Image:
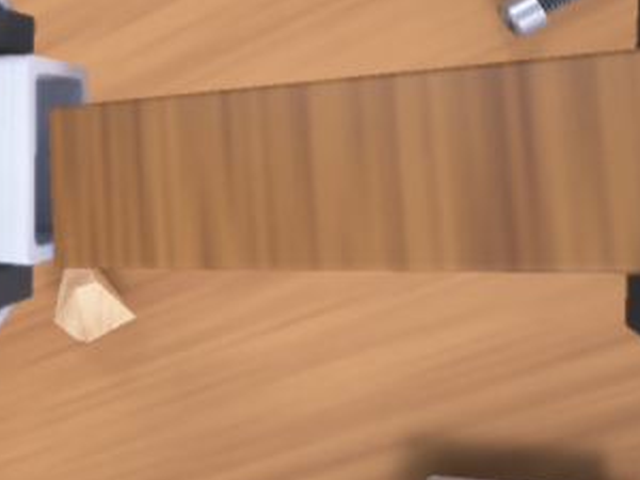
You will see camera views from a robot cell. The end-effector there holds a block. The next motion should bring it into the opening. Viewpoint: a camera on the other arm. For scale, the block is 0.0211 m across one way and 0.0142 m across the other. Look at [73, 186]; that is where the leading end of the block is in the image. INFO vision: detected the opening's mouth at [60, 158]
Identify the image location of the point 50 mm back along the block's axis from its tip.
[492, 167]

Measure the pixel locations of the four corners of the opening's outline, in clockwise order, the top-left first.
[35, 71], [83, 79], [82, 234], [34, 248]

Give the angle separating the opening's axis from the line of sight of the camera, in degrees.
65°

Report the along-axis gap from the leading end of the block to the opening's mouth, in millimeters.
1.2 mm

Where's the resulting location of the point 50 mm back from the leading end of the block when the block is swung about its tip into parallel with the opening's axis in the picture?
[493, 202]

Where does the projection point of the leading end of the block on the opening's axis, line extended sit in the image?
[68, 158]

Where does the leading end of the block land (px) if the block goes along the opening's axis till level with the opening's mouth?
[66, 186]

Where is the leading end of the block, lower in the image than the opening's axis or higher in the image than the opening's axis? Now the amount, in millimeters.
Lower, 3.8 mm

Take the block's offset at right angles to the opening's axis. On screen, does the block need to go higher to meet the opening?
Yes

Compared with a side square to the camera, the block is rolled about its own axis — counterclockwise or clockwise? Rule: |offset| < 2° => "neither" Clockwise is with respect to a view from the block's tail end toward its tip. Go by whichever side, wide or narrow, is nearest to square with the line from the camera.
neither

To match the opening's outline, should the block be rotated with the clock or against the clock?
against

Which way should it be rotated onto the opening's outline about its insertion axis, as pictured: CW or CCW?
CCW

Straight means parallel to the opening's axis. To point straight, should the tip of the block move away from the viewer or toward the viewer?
toward

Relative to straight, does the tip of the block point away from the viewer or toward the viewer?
away

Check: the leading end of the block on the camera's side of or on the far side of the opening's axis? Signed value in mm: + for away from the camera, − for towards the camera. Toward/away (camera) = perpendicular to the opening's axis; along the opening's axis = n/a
2.3
